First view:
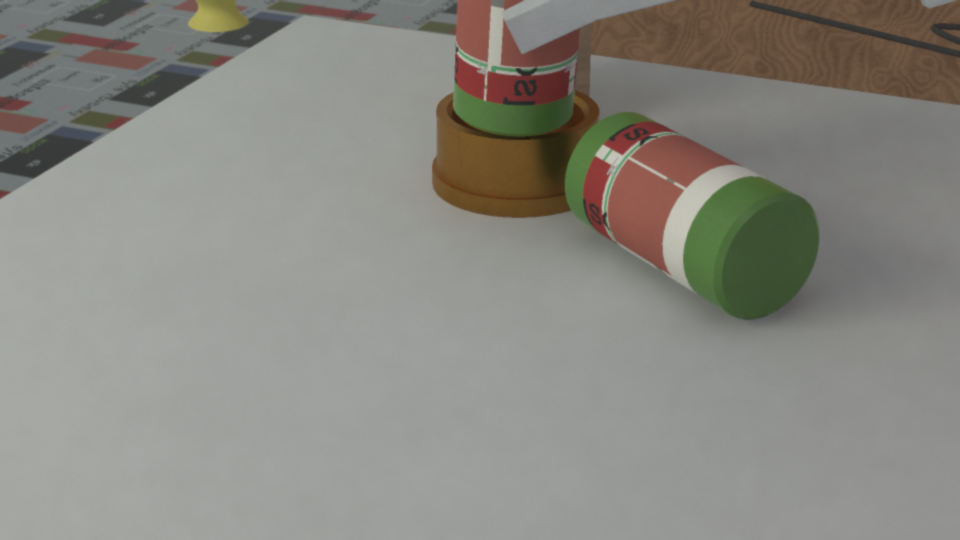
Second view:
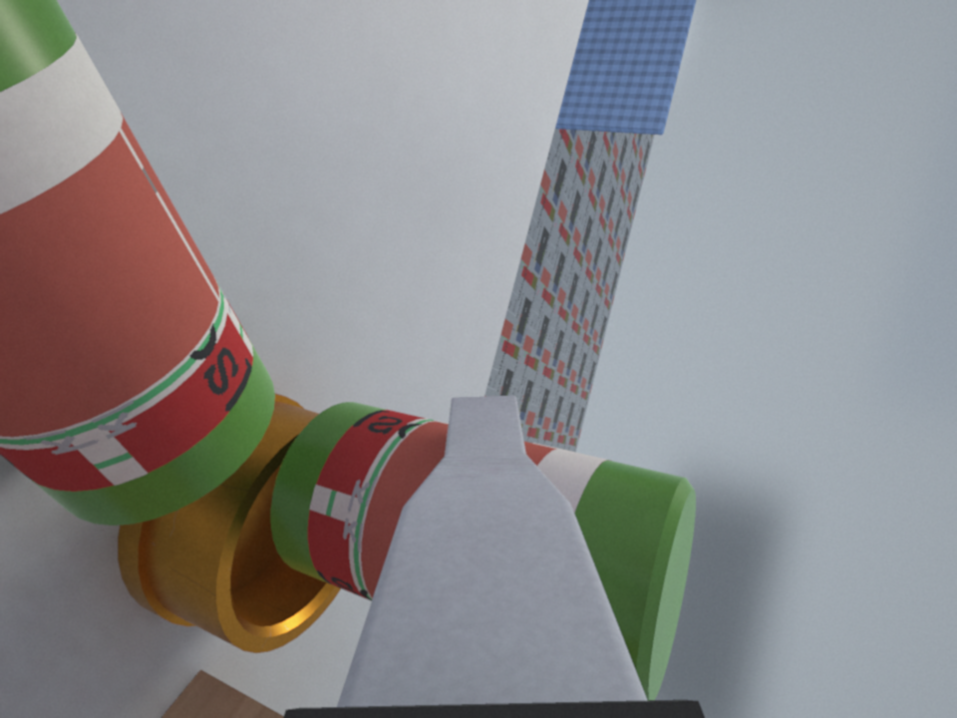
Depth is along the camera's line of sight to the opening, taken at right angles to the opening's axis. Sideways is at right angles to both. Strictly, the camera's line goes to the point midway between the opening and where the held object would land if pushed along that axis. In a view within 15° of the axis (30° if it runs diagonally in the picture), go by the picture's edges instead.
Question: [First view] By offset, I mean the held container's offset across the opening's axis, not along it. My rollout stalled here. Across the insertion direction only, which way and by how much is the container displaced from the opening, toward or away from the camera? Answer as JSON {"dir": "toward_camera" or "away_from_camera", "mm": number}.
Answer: {"dir": "toward_camera", "mm": 16}
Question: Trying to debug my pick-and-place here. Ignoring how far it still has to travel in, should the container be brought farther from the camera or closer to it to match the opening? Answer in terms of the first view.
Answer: Farther
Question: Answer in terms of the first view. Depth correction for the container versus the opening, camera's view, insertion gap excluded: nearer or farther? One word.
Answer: farther
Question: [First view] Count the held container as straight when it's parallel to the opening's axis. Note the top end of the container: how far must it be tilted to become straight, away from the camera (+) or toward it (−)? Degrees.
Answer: 4°
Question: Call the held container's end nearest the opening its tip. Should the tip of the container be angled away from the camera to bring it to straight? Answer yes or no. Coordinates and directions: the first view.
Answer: no
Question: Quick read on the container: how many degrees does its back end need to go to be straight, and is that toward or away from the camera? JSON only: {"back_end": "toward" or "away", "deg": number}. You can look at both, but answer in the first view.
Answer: {"back_end": "away", "deg": 4}
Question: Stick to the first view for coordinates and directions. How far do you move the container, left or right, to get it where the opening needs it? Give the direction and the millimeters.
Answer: 2 mm right
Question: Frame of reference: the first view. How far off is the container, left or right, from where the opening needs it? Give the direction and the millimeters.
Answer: 2 mm left
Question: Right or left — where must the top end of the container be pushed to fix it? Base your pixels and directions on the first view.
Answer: It must be pushed to the left.
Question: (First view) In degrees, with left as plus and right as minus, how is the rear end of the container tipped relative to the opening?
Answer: -3°
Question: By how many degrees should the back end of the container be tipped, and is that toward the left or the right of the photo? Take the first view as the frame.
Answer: 3°, toward the left.
